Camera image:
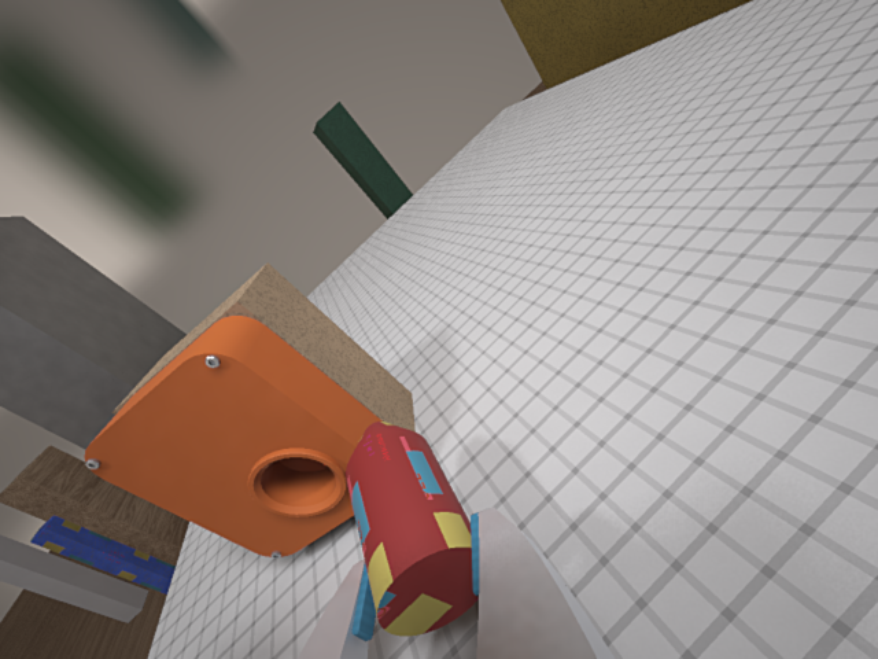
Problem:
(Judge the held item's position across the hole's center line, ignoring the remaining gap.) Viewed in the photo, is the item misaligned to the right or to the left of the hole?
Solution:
Right
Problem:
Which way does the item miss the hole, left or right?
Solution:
right
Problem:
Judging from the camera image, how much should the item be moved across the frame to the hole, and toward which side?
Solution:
25.6 mm toward the left
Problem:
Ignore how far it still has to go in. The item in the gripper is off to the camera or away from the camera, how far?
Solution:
To the camera, 33.1 mm.
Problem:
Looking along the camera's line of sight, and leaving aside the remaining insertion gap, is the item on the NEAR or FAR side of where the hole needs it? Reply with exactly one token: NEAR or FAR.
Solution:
NEAR
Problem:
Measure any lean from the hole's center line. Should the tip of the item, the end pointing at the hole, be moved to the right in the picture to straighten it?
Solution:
Yes
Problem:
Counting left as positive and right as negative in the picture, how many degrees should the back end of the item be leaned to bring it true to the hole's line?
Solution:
13.2°
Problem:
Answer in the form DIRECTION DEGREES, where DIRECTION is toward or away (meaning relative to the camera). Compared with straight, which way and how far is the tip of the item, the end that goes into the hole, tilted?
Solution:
away 7.7
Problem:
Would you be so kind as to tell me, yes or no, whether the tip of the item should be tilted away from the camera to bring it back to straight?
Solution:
No
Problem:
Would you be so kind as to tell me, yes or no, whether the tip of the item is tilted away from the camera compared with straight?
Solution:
Yes
